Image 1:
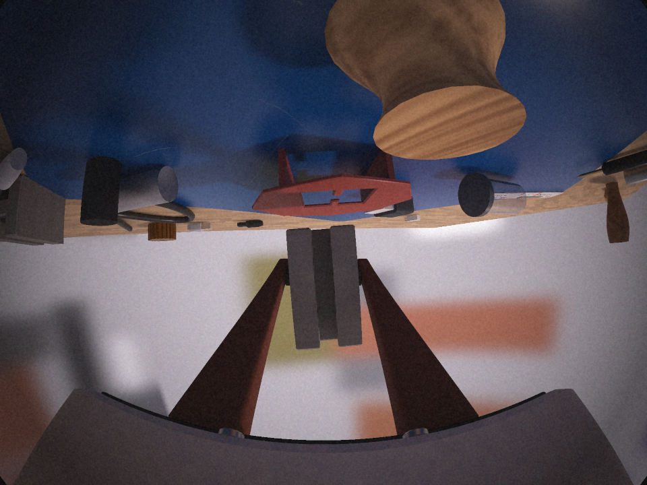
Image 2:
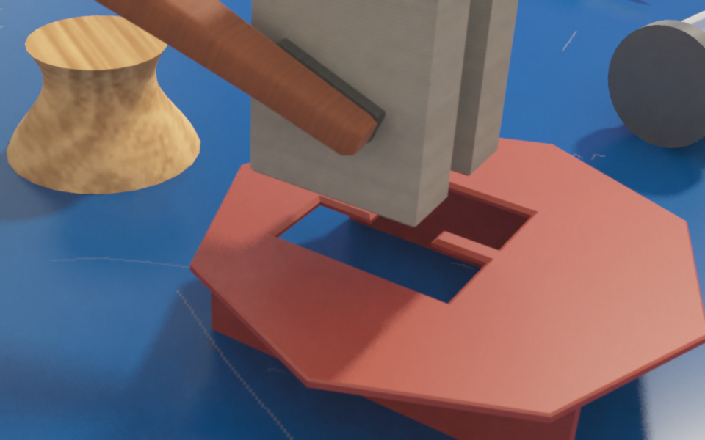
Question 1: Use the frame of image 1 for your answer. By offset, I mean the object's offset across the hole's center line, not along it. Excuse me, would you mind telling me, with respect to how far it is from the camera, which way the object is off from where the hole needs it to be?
Too near the camera
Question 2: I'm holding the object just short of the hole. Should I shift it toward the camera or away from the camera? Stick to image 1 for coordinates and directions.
I should shift it away from the camera.
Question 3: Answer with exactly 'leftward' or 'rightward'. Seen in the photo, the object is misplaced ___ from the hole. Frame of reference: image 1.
leftward
